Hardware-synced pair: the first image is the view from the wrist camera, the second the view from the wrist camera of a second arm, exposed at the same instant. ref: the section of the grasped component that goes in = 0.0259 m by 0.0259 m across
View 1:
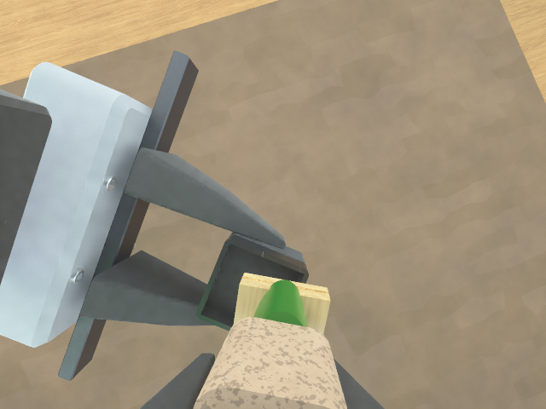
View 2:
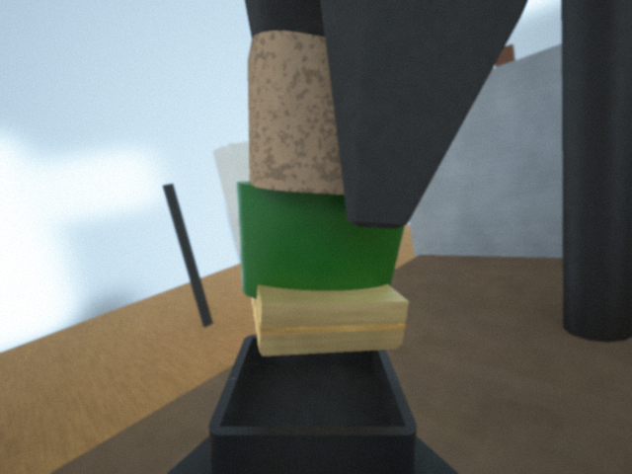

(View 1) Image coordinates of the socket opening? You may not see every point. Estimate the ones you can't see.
(251, 294)
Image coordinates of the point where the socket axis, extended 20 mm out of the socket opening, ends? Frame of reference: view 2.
(312, 267)
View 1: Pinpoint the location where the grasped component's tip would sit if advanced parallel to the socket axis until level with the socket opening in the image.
(278, 307)
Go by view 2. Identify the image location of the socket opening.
(312, 372)
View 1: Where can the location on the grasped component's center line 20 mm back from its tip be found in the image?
(274, 357)
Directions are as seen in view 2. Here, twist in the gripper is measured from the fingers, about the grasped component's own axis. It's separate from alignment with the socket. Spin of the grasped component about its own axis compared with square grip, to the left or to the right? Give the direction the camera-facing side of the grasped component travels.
Left
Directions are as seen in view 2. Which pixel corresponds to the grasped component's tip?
(315, 320)
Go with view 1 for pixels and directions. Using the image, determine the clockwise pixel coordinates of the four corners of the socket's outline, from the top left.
(229, 243), (304, 274), (273, 344), (200, 314)
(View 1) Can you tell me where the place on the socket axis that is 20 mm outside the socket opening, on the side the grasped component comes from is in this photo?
(245, 324)
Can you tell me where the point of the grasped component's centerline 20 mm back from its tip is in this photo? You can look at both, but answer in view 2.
(324, 227)
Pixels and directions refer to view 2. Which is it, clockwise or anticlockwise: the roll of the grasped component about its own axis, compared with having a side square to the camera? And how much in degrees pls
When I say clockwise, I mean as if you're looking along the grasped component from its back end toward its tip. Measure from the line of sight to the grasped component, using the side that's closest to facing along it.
16° anticlockwise
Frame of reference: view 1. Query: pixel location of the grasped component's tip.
(279, 315)
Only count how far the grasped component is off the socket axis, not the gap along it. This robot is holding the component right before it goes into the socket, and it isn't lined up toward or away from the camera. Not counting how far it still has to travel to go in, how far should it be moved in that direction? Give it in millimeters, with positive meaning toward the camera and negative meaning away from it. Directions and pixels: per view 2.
+10.2 mm
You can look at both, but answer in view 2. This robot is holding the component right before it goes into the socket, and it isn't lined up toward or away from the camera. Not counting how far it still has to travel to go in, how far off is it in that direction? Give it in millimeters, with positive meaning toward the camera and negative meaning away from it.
-10.2 mm
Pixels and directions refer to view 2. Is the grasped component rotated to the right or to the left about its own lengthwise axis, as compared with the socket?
Right
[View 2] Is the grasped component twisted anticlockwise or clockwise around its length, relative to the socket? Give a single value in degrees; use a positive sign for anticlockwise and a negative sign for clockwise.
13
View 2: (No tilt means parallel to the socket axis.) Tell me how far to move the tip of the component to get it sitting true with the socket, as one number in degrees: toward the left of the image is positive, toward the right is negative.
-5°
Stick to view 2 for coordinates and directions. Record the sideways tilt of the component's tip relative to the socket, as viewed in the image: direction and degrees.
Left, 5°
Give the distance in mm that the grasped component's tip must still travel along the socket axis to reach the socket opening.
5.7 mm
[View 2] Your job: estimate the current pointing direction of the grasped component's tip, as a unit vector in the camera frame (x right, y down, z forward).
[-0.08, 0.97, 0.23]
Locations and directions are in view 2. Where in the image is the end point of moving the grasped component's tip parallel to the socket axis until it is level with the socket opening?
(315, 345)
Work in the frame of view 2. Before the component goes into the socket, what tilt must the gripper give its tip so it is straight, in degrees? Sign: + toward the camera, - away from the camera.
+2°
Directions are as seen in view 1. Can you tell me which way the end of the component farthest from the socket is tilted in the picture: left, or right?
Left
